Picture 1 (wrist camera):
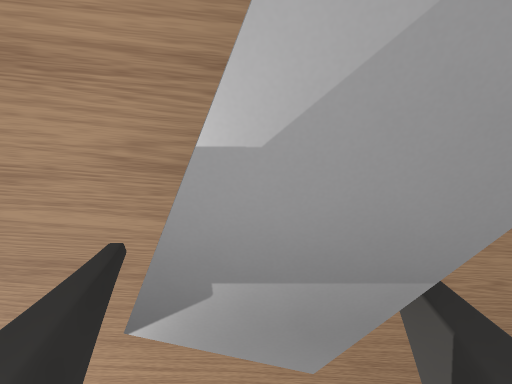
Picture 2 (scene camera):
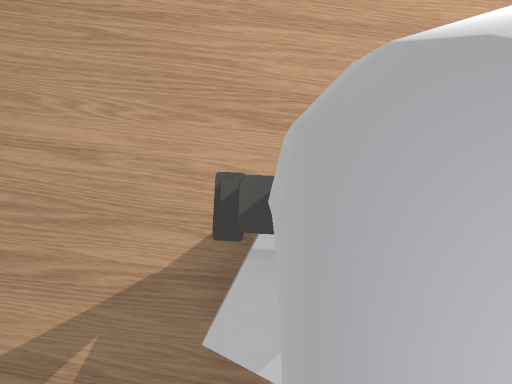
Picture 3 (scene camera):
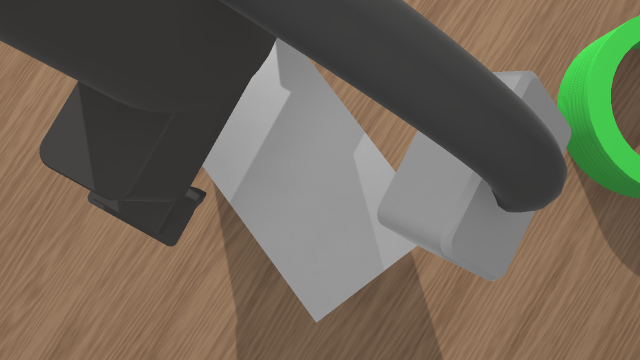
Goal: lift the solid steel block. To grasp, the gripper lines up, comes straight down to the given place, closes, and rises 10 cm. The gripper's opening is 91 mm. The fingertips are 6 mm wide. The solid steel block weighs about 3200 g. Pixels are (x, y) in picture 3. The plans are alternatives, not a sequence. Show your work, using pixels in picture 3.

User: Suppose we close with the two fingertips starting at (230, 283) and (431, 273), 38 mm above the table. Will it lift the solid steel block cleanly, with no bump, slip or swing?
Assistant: Way in: clear.
The fingers overlap it by 24 mm from their tips.
They meet a corner or a slope.
That's too steep for friction to hold.
Answer: No.

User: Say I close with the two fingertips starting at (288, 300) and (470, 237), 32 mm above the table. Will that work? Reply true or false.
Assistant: Way in: clear.
The fingers overlap it by 31 mm from their tips.
They meet a corner or a slope.
That's too steep for friction to hold.
Answer: false
